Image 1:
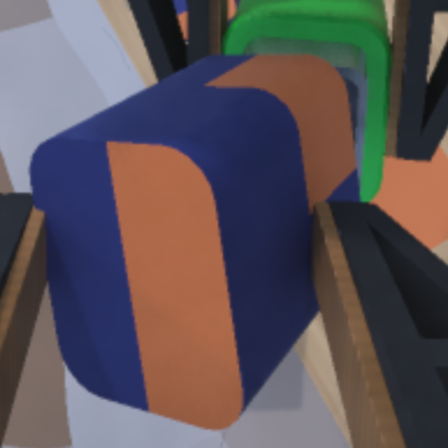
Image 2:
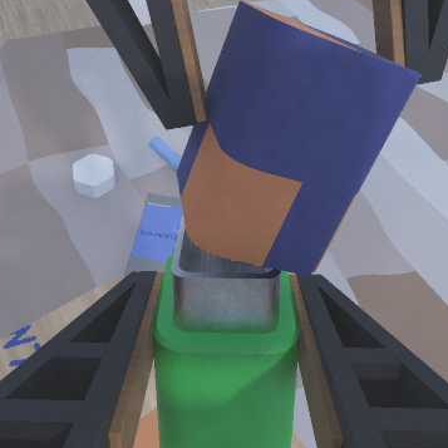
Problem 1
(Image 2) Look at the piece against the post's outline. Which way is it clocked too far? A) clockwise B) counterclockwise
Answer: B

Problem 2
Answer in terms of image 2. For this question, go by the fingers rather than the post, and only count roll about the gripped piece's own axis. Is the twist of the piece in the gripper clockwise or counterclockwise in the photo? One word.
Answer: counterclockwise

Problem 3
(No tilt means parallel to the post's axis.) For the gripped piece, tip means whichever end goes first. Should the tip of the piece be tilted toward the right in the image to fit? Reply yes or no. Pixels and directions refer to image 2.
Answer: yes

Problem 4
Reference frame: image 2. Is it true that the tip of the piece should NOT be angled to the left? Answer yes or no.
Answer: yes

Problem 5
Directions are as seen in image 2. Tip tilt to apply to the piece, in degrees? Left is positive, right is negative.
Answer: -20°

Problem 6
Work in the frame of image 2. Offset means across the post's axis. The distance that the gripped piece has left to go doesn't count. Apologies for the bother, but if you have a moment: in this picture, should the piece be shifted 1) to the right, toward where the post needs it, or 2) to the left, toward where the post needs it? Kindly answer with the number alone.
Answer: 2
